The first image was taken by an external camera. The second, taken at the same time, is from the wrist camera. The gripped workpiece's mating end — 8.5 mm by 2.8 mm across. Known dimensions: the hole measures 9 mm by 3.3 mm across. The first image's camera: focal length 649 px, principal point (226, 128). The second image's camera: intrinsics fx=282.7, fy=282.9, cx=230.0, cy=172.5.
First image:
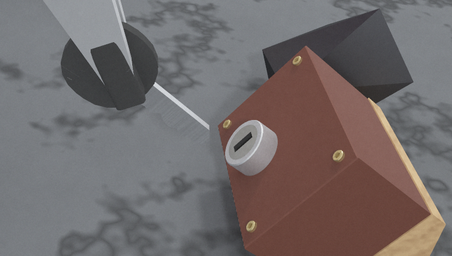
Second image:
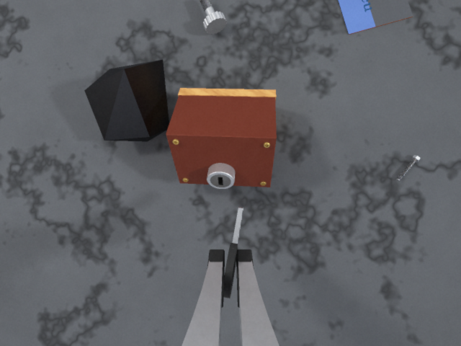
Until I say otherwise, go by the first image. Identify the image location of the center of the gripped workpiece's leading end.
(206, 140)

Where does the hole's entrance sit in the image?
(242, 142)

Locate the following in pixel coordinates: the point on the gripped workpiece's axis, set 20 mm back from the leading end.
(161, 105)

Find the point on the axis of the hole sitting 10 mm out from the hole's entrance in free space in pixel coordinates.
(223, 128)

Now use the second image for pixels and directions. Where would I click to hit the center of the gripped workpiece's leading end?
(241, 207)

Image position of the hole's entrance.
(220, 181)

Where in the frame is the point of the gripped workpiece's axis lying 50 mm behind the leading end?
(227, 286)

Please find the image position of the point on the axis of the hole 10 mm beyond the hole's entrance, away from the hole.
(218, 192)

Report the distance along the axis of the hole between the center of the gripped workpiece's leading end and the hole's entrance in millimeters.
20.9 mm

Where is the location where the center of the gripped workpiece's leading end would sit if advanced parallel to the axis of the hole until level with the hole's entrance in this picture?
(242, 182)

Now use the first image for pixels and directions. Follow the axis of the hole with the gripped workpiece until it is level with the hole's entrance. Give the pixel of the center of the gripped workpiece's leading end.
(250, 169)

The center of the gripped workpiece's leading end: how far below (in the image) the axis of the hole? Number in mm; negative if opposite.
6.6

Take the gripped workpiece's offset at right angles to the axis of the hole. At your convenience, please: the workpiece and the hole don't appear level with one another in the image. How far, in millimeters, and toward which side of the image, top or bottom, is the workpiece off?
Toward the bottom, 6.6 mm

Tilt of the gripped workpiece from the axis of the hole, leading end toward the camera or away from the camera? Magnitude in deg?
toward, 3°

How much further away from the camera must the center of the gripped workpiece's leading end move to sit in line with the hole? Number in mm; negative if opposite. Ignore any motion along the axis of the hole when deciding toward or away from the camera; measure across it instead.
13.8

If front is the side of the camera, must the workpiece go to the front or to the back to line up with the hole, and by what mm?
To the back, 13.8 mm.

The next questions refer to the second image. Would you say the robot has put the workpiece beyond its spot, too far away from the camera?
No

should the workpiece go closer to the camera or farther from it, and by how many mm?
farther from the camera, 1.5 mm
